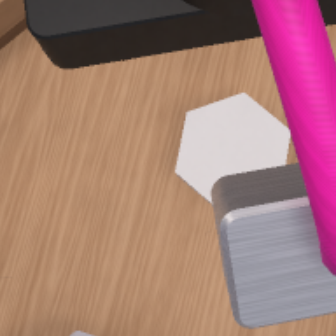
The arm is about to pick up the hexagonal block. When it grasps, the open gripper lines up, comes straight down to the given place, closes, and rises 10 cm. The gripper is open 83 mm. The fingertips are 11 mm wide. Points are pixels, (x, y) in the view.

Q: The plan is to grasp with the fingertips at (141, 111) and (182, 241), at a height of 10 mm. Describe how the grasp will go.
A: The fingers miss it, and close on air.
